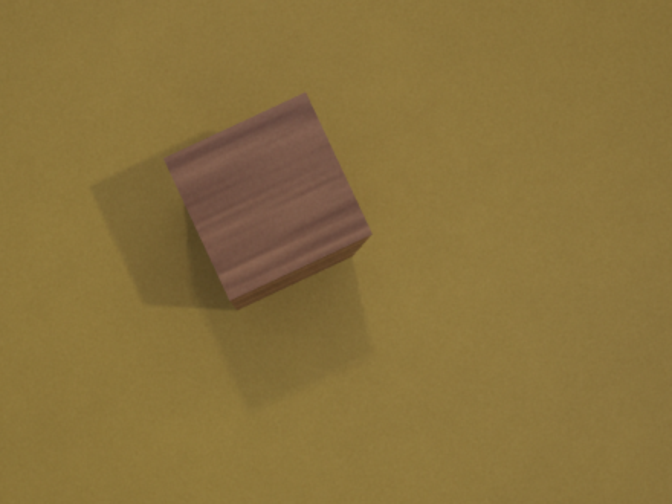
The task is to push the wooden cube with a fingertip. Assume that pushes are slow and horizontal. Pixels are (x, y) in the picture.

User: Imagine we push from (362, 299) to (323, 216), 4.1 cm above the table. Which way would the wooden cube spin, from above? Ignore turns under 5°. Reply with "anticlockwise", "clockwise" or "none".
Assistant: anticlockwise

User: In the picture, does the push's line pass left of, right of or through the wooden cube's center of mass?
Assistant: Right of it

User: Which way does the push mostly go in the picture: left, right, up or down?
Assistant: up
